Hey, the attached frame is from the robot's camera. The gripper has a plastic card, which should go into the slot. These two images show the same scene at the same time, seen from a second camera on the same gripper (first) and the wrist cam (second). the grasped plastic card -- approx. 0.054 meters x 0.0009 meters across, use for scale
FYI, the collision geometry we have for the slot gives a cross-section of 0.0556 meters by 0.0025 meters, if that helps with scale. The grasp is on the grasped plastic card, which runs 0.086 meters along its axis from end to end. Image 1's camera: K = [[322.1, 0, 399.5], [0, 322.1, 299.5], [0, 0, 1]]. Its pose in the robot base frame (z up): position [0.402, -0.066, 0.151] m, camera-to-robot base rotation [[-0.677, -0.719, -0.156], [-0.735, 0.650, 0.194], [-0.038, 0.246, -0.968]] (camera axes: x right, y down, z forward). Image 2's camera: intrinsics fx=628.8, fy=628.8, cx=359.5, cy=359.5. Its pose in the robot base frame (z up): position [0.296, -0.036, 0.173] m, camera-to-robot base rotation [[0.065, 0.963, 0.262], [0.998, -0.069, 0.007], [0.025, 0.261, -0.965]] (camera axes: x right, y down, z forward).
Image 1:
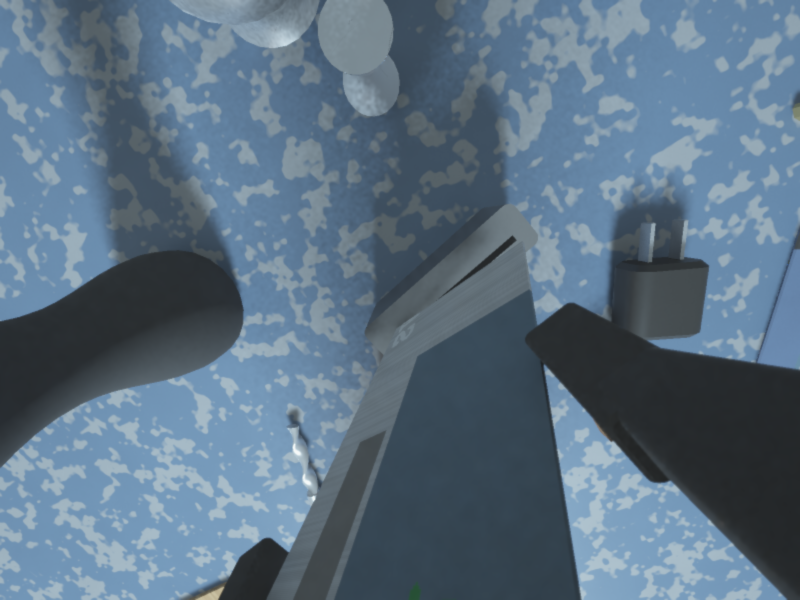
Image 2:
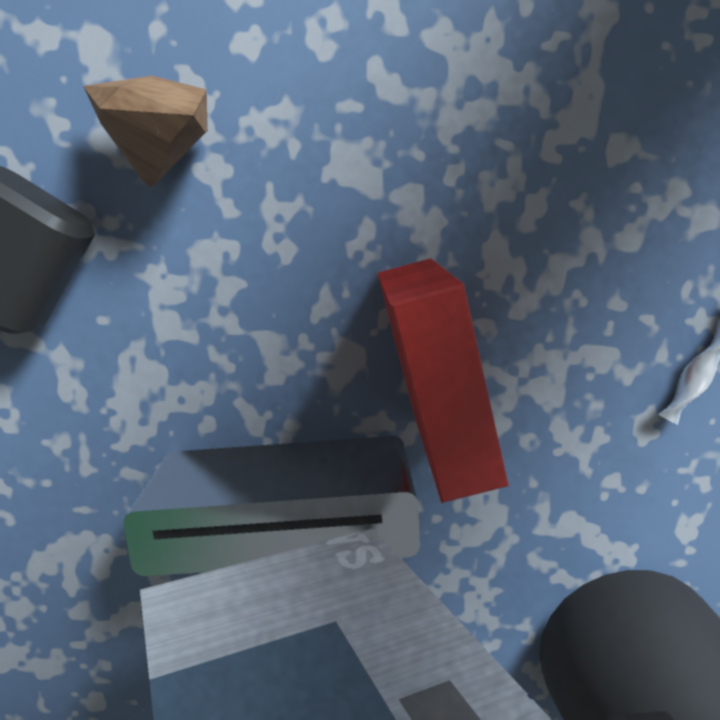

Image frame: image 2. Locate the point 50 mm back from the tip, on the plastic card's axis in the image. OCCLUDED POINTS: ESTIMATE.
[338, 706]
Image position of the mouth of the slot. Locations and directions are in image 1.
[453, 290]
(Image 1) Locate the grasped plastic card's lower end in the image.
[452, 290]
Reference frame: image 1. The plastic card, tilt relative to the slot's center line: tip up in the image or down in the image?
Up
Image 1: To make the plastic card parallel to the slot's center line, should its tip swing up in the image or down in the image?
Down
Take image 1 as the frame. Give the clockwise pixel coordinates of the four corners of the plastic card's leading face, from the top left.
[399, 326], [518, 243], [519, 245], [400, 327]
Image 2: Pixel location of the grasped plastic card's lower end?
[264, 558]
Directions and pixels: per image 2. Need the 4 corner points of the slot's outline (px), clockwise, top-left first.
[152, 530], [382, 514], [382, 523], [153, 539]
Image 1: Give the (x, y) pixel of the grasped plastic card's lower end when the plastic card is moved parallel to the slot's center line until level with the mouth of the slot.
[449, 285]
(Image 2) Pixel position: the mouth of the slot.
[267, 527]
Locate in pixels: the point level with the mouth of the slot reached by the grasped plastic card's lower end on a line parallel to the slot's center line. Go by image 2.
[269, 536]
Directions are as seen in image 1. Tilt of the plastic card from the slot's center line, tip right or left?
Right
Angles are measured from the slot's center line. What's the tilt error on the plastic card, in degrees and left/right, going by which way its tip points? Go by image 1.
13.2° right
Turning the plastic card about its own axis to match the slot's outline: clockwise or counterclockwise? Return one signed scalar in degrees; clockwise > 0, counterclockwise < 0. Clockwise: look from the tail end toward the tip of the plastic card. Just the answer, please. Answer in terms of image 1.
0.0
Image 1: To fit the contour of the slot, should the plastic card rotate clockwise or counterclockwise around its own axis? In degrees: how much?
0.0°
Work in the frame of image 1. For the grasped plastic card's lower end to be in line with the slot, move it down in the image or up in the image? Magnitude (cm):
Down, 0.18 cm
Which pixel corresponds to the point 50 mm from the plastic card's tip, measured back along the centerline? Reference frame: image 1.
[420, 405]
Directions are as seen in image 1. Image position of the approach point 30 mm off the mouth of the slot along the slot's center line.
[466, 313]
